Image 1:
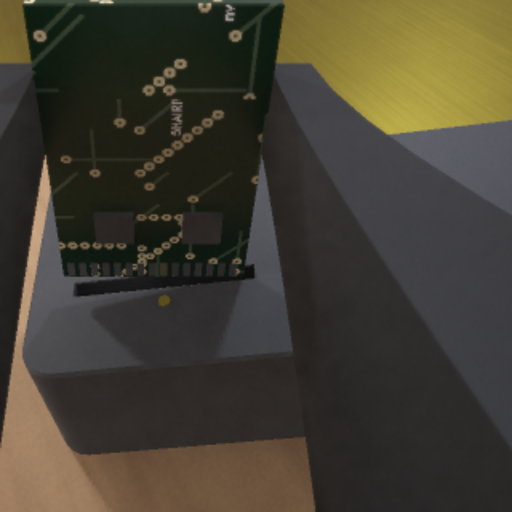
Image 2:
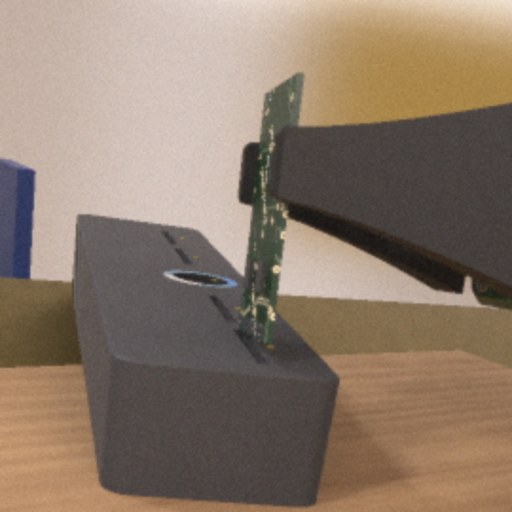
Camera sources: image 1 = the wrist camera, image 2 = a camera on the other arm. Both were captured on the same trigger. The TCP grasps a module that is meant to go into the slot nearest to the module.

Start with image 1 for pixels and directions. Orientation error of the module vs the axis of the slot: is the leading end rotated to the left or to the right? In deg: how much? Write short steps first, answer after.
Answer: Leading end at [153, 273]
50 mm back along its center line: [153, 16]
If it were straight, that would be at [97, 20]
The difference has a component of 55.4 px to the right
At about 8.11 px/mm, that's 55.4 / 8.11 = 6.8 mm
Its tail end leans asin(6.8 / 50) = 8° that way, so its leading end points to the left
Answer: left, 8°
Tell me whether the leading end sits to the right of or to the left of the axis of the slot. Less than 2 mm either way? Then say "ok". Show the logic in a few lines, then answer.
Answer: Leading end at [153, 273], slot at [163, 280]
Gap along the axis ≈ 2.3 mm
Pushed straight in, it lands at [155, 281]
Its miss has a component of 8.4 px to the left
Scale that way ≈ 5.58 px/mm
Offset = 8.4 / 5.58 = 1.5 mm
Answer: ok
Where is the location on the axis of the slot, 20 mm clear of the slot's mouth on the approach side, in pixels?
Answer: [147, 202]
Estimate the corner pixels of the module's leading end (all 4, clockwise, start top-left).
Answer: [65, 270], [242, 270], [243, 277], [64, 277]
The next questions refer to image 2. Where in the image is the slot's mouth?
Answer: [250, 345]
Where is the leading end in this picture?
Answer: [253, 337]
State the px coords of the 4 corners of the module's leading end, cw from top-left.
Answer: [238, 330], [244, 331], [271, 344], [264, 344]
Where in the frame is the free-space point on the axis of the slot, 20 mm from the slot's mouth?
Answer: [264, 255]
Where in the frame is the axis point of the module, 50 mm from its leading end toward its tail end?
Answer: [282, 94]
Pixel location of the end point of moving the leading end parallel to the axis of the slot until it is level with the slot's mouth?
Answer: [252, 347]
